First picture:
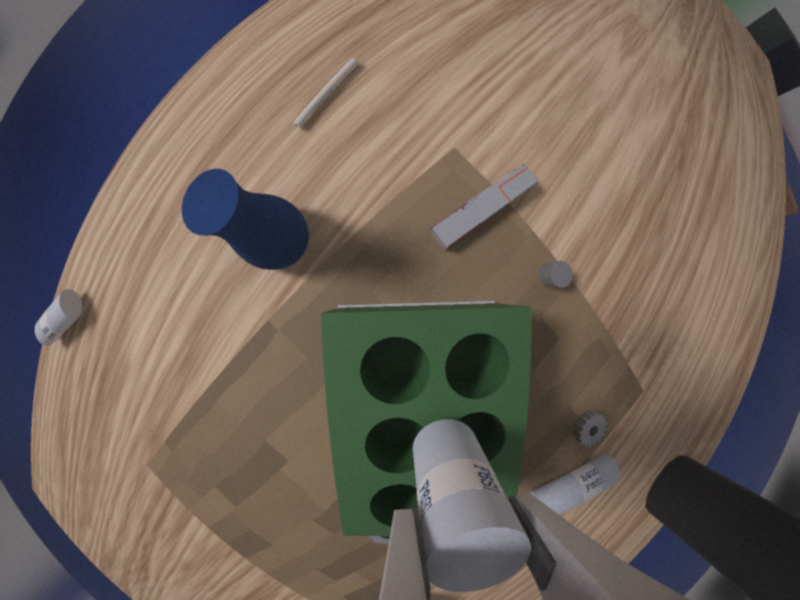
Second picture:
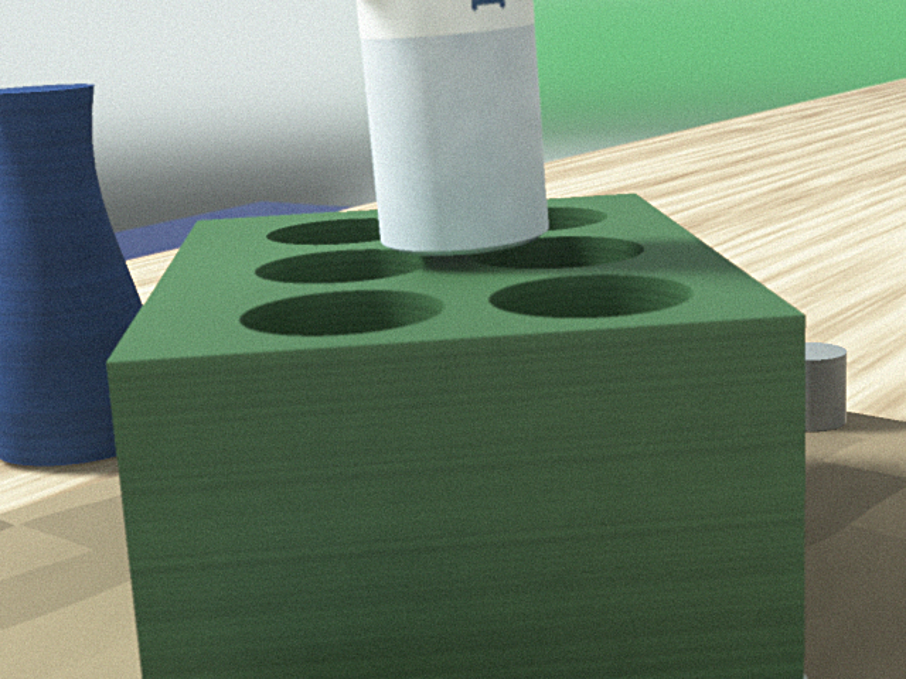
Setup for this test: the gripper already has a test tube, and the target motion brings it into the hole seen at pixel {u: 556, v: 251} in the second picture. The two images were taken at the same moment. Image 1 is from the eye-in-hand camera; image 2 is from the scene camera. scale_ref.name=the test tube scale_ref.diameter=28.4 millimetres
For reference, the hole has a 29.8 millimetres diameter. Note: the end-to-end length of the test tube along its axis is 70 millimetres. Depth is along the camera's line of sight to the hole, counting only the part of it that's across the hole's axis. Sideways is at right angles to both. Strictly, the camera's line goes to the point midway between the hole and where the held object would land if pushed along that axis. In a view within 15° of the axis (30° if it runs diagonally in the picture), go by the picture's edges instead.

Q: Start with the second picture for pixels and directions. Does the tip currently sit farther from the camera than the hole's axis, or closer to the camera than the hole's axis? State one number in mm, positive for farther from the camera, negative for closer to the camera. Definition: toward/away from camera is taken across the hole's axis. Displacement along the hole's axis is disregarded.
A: -1.2

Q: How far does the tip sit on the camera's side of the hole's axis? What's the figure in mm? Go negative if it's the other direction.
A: 1.2

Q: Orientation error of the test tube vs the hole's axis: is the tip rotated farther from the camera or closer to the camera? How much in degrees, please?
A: Farther, 1 degree
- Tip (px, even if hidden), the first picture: [444, 446]
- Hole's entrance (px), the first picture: [475, 440]
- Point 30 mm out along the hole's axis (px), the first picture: [495, 474]
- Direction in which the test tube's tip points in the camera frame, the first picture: [-0.01, -0.04, 1.00]
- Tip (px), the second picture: [465, 239]
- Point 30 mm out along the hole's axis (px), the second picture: [549, 72]
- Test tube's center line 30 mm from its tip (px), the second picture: [450, 59]
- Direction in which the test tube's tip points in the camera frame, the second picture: [0.09, 0.96, 0.25]
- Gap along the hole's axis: 3.1 mm
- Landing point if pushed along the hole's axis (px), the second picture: [466, 257]
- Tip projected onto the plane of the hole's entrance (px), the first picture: [443, 443]

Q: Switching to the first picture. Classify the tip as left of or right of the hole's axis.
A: Left

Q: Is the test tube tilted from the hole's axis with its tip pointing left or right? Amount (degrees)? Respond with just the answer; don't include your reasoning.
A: Right, 2 degrees

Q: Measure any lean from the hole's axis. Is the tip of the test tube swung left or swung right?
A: It's swung right.
